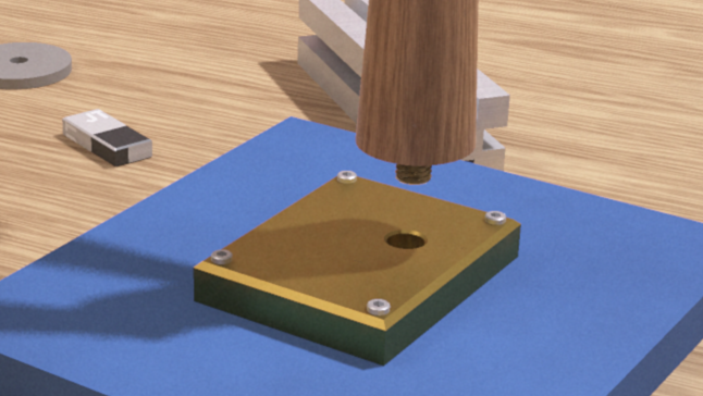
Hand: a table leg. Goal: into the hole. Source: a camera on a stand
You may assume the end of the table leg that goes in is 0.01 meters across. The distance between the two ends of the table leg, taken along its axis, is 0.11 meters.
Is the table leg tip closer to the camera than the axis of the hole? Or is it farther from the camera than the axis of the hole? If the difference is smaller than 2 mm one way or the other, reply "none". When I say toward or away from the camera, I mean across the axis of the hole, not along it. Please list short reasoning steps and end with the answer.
Tip at x=413, y=178, hole at x=405, y=239
Gap along the axis ≈ 18.0 mm
Pushed straight in, it lands at x=409, y=237
Its miss has a component of 1.9 px farther from the camera
Scale that way ≈ 1.6 px/mm
Offset = 1.9 / 1.6 = 1.2 mm
=> none
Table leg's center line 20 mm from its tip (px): x=417, y=109
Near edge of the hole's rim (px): x=405, y=247
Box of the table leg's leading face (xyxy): [395, 170, 430, 185]
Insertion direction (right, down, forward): [0.01, 0.88, 0.47]
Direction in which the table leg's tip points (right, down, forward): [0.01, 0.88, 0.47]
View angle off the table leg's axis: 66°
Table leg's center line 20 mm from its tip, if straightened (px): x=417, y=109
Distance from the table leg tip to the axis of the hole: 1.6 mm
